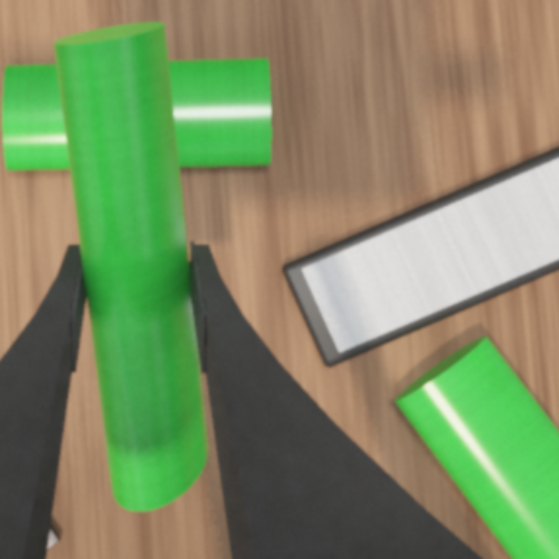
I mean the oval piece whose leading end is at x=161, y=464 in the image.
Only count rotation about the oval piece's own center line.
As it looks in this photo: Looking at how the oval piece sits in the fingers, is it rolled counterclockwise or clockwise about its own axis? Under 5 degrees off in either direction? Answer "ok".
clockwise
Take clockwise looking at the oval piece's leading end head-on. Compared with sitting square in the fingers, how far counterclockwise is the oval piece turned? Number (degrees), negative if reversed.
16
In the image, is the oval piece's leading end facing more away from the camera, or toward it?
away
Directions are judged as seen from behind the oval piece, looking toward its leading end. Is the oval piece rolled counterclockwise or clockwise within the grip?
clockwise
